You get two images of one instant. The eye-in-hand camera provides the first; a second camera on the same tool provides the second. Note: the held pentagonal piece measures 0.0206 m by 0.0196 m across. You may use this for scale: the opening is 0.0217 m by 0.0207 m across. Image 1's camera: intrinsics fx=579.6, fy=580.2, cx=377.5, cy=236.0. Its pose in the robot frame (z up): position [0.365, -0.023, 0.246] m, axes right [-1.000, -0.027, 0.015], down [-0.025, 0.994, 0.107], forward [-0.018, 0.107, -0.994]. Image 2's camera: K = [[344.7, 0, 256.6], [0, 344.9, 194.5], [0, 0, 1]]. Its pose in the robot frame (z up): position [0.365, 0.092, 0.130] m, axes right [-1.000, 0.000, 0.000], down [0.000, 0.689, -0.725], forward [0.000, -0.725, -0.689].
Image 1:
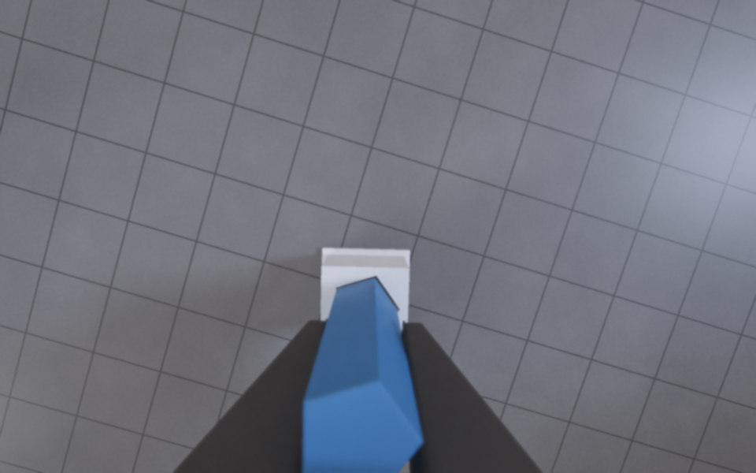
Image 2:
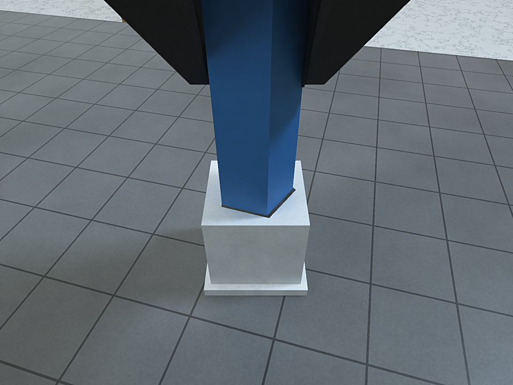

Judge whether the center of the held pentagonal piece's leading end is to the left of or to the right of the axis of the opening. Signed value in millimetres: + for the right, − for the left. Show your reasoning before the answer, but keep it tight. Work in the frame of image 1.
Tip at (363, 309), opening at (364, 308)
Gap along the axis ≈ 0.2 mm
Pushed straight in, it lands at (363, 309)
Its miss has a component of 1.1 px to the left
Scale that way ≈ 3.13 px/mm
Offset = 1.1 / 3.13 = 0.4 mm
=> -0.4

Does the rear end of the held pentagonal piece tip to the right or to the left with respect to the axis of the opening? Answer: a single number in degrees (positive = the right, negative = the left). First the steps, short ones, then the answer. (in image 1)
Tip at (363, 309)
50 mm back along its center line: (360, 359)
If it were straight, that would be at (361, 358)
The difference has a component of 0.4 px to the left
At about 4.28 px/mm, that's 0.4 / 4.28 = 0.1 mm
Its rear end leans asin(0.1 / 50) = 0° that way
=> 0

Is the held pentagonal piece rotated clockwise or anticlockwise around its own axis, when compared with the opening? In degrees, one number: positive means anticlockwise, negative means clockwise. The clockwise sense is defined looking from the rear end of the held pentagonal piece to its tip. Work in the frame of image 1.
0

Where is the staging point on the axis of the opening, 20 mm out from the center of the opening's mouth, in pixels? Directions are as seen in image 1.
(363, 324)

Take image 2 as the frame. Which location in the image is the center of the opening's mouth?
(255, 189)

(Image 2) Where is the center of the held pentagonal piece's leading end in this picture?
(254, 189)

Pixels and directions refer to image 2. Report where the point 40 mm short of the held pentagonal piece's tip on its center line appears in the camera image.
(253, 45)

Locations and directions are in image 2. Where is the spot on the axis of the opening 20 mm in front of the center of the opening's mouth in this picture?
(255, 129)

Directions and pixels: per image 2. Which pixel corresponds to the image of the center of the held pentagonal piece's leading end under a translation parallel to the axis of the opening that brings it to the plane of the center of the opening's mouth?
(254, 190)
